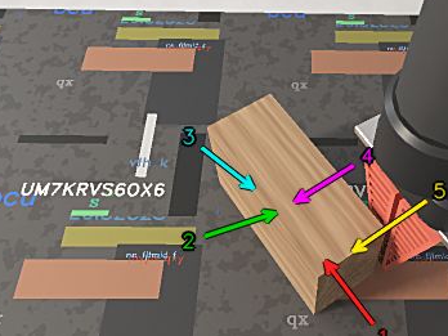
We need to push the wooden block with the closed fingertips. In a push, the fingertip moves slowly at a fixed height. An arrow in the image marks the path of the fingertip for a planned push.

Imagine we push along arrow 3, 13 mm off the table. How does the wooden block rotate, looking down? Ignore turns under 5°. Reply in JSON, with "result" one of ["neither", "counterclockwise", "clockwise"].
{"result": "neither"}
